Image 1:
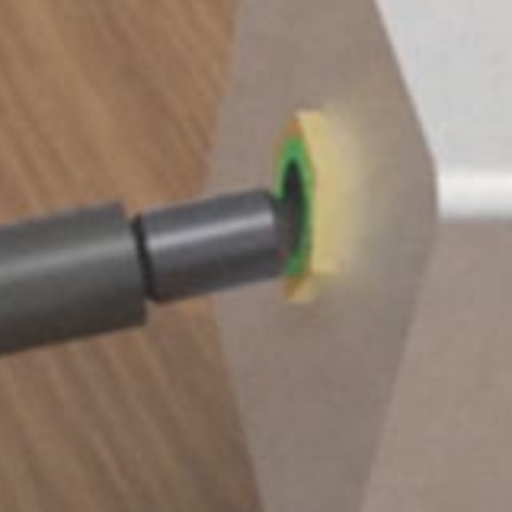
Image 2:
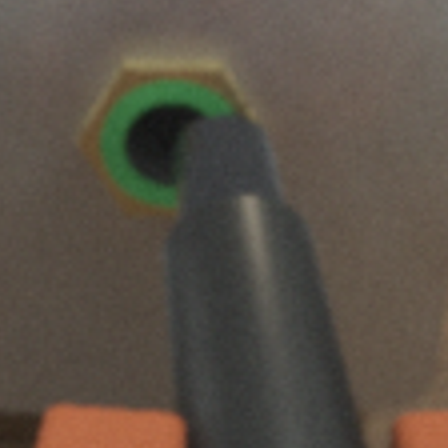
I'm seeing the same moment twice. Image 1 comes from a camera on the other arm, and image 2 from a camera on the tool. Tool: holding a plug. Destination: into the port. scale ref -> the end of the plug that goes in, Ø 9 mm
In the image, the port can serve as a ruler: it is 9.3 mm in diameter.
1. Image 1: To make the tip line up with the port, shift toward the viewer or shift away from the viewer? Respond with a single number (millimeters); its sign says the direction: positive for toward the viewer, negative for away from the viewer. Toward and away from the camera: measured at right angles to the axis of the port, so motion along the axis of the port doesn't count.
-4.0
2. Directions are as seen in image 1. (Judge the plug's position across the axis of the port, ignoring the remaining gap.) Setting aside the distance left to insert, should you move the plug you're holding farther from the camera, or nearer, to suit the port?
Farther
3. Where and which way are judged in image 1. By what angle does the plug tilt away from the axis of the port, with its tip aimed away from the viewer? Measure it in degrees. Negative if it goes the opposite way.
-6.2
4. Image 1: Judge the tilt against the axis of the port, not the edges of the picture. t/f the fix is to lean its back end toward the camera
true
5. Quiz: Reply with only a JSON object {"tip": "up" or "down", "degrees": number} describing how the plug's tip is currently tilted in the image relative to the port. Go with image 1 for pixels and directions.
{"tip": "up", "degrees": 11.8}
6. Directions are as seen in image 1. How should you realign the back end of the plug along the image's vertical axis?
Tilt it up
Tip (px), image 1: [283, 229]
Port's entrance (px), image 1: [292, 207]
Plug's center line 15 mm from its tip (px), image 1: [122, 264]
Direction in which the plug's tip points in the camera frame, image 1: [0.98, -0.21, -0.06]
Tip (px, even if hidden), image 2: [220, 143]
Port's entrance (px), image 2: [172, 145]
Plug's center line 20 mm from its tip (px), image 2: [247, 304]
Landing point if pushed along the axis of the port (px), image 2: [219, 135]
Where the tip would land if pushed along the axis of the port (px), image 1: [304, 229]
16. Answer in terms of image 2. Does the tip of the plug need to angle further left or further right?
Further right
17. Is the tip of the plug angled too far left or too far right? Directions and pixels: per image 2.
Too far left
